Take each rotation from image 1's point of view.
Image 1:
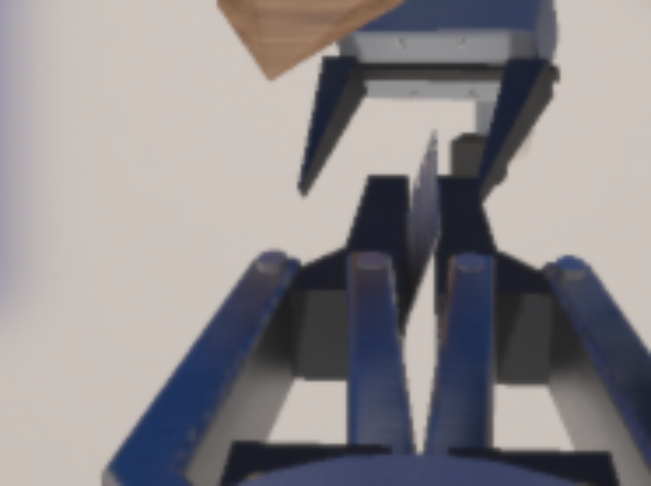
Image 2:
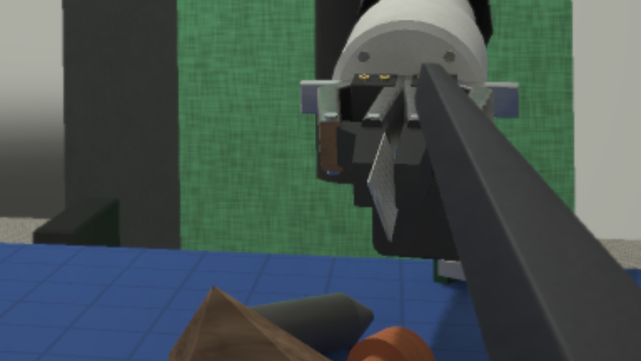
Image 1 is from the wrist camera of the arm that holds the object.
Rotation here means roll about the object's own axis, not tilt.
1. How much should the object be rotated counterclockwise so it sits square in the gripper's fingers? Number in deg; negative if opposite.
18.2
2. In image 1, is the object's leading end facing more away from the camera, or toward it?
away
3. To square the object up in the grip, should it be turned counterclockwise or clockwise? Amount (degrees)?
counterclockwise, 18.2°
